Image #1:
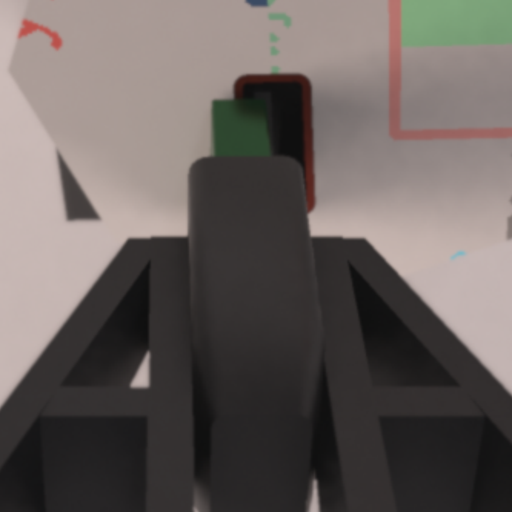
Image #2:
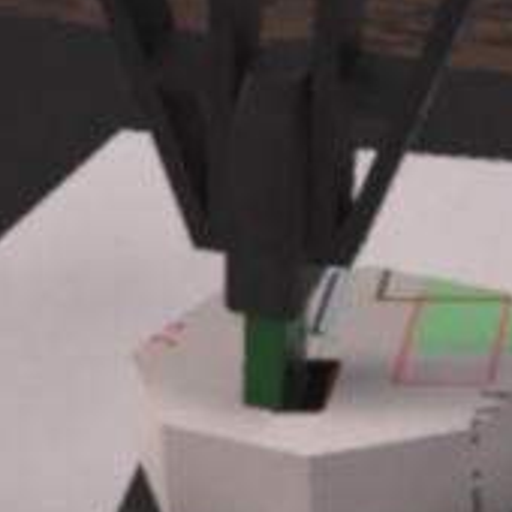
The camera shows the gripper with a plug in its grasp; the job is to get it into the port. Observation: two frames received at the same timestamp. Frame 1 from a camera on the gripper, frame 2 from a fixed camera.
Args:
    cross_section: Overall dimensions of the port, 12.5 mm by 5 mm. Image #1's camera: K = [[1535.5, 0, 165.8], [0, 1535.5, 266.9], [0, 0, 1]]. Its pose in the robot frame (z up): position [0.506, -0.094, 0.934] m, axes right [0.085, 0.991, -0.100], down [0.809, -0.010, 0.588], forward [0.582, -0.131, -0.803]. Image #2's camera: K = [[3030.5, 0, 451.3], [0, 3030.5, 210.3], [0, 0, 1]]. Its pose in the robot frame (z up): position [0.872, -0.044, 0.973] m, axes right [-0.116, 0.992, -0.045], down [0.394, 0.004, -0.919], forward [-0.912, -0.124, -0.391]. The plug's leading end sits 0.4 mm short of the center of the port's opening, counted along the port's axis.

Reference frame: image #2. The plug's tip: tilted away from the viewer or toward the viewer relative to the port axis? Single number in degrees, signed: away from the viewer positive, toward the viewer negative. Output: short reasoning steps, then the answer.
Tip at x=274, y=386
30 mm back along its center line: x=283, y=136
If it were straight, that would be at x=255, y=135
The difference has a component of 2.3 px toward the viewer
At about 3.41 px/mm, that's 2.3 / 3.41 = 0.7 mm
Its back end leans asin(0.7 / 30) = 1° that way, so its tip points away from the viewer
So: 1
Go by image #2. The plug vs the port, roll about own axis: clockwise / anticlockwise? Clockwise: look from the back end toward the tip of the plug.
clockwise
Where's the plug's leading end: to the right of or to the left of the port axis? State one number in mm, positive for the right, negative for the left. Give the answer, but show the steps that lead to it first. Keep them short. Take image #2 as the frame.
Tip at x=274, y=386, port at x=305, y=385
Gap along the axis ≈ 0.4 mm
Pushed straight in, it lands at x=275, y=389
Its miss has a component of 30.7 px to the left
Scale that way ≈ 9.01 px/mm
Offset = 30.7 / 9.01 = 3.4 mm
So: -3.4
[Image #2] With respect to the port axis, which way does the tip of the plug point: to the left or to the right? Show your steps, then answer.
Tip at x=274, y=386
30 mm back along its center line: x=283, y=136
If it were straight, that would be at x=255, y=135
The difference has a component of 27.4 px to the right
At about 9.35 px/mm, that's 27.4 / 9.35 = 2.9 mm
Its back end leans asin(2.9 / 30) = 6° that way, so its tip points to the left
So: left
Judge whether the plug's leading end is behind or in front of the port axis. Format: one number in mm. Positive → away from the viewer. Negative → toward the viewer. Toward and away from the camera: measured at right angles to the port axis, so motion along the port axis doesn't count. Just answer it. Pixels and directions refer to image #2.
-0.3
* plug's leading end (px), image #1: x=236, y=159
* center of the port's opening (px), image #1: x=275, y=146
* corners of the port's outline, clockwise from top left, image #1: x=241, y=82, x=302, y=80, x=307, y=208, x=249, y=209
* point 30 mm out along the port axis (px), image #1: x=256, y=378
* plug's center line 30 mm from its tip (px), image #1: x=252, y=392
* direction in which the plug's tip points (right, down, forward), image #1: [0.00, -0.59, 0.81]
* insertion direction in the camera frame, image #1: [0.10, -0.59, 0.80]
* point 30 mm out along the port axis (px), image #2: x=287, y=135
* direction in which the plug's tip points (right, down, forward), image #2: [-0.05, 0.91, 0.40]
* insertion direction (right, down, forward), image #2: [0.05, 0.92, 0.39]
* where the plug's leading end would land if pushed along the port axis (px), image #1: x=236, y=157
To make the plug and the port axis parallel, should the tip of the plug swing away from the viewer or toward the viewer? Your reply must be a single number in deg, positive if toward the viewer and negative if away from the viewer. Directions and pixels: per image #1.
1
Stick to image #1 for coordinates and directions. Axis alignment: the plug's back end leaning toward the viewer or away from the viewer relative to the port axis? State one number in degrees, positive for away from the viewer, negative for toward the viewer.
-1
